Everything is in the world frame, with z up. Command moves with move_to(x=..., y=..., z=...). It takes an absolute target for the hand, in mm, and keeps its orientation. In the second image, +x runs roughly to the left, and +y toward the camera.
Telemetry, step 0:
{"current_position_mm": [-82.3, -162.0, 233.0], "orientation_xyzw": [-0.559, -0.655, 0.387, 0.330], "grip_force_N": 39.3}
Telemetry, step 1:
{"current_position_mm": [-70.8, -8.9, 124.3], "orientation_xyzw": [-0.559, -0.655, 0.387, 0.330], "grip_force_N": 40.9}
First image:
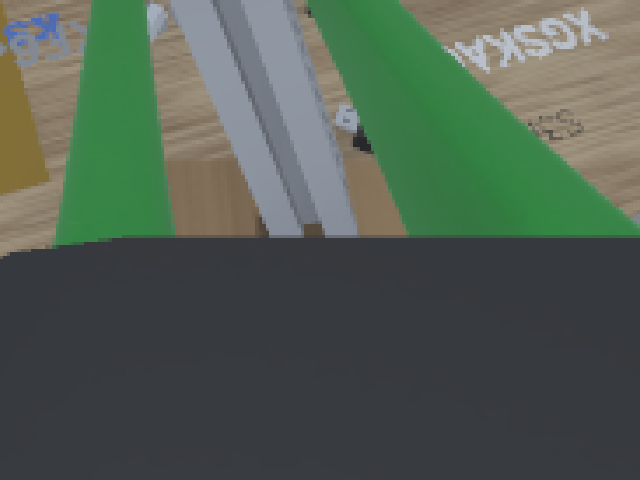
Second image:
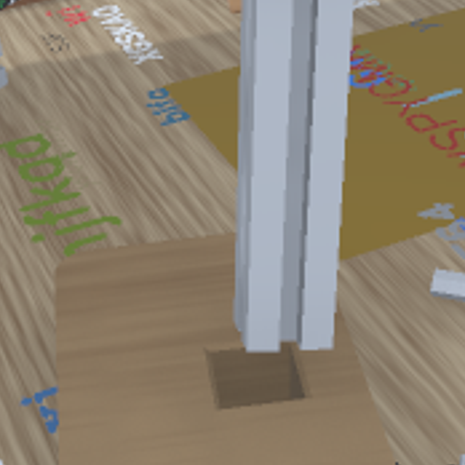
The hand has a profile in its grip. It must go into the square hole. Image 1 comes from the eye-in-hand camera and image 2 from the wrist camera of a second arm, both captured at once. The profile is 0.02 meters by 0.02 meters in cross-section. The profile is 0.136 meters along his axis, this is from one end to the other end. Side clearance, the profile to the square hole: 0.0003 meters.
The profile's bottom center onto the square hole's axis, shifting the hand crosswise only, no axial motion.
move_to(x=-64.5, y=-8.9, z=124.3)
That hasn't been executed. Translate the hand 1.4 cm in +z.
move_to(x=-70.8, y=-8.9, z=138.3)
